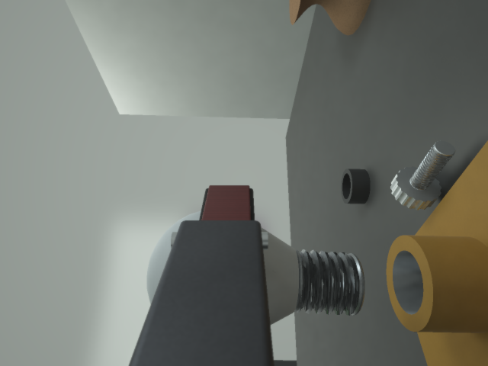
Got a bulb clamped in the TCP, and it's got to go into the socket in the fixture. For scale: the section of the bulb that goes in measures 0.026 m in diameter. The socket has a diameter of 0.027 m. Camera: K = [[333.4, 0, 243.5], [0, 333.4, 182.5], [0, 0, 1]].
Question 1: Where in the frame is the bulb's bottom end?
[353, 283]
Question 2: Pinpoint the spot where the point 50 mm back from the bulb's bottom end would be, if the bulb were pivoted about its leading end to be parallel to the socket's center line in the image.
[234, 281]
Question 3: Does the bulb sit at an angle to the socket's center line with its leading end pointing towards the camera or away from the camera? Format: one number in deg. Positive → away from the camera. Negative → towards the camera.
2
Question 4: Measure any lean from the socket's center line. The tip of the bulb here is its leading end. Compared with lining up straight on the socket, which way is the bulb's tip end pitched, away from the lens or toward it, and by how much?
Away from the lens, 2°
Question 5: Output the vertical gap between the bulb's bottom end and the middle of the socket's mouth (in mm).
25.6 mm
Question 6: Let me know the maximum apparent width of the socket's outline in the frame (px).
64 px
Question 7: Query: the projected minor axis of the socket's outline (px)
30 px
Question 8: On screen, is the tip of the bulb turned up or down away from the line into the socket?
down
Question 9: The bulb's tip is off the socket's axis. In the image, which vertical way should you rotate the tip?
Up
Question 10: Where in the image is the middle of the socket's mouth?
[406, 281]
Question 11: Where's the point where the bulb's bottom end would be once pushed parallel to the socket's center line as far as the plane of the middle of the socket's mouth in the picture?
[414, 284]
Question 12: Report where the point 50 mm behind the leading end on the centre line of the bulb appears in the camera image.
[235, 276]
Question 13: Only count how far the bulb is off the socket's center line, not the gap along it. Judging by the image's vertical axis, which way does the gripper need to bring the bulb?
Up
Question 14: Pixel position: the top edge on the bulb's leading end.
[352, 255]
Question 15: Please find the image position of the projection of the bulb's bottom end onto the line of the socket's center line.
[348, 280]
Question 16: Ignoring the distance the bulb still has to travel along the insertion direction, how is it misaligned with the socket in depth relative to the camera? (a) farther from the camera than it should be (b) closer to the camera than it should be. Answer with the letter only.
b
